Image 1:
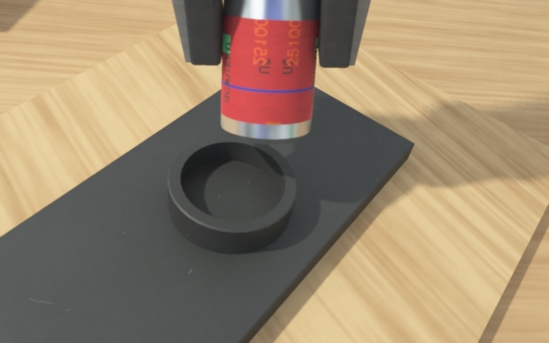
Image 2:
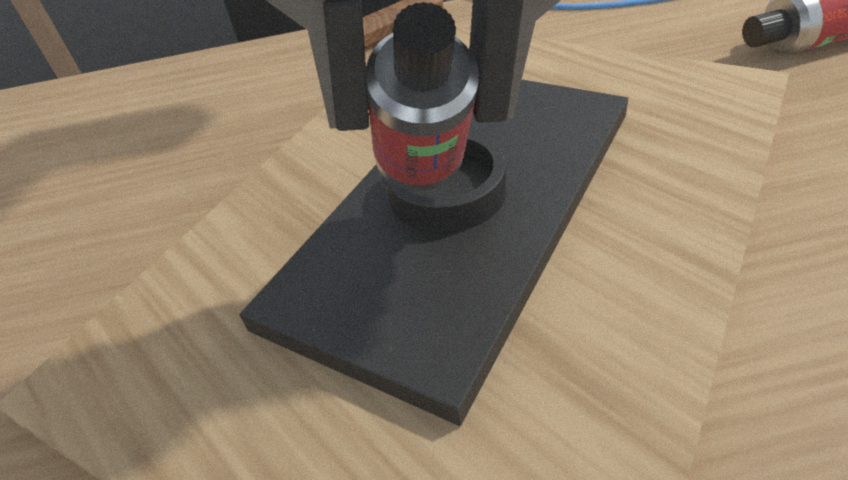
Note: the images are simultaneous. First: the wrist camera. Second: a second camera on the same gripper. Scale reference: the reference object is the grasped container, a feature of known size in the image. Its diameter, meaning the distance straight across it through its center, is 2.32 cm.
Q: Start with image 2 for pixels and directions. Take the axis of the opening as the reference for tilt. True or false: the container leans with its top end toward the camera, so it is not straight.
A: True

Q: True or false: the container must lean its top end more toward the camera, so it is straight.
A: False

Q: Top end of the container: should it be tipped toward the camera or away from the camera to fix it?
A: away

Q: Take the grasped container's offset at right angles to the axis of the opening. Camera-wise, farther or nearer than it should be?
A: Nearer

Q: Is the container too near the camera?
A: Yes

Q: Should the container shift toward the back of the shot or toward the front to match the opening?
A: Toward the back

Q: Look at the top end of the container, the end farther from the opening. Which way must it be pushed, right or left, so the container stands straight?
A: Left

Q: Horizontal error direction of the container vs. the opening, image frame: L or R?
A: L
